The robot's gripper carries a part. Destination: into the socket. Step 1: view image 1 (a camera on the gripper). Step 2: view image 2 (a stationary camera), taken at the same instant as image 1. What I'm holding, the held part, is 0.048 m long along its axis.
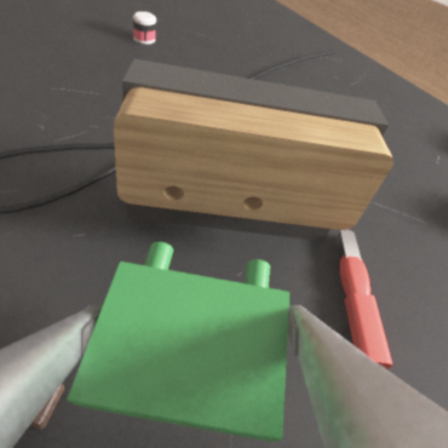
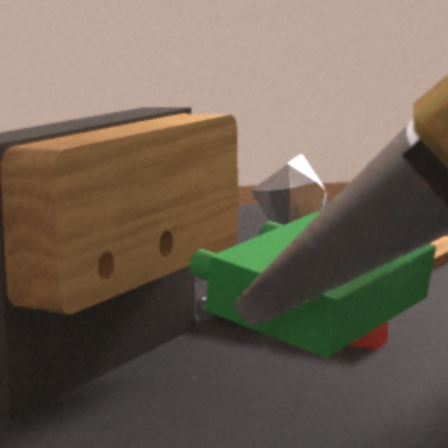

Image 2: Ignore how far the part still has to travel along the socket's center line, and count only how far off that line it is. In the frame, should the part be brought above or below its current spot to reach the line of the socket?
Below
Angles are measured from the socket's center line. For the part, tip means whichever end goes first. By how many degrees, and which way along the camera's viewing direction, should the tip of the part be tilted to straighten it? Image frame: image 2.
3° toward the camera
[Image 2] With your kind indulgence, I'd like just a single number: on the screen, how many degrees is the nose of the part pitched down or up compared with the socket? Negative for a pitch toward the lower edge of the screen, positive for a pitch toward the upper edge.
+12°
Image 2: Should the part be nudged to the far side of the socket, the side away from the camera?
Yes
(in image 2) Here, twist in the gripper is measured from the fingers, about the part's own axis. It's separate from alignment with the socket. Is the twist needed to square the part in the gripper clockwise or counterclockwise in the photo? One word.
counterclockwise
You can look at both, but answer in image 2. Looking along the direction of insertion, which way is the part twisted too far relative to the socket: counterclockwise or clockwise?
counterclockwise
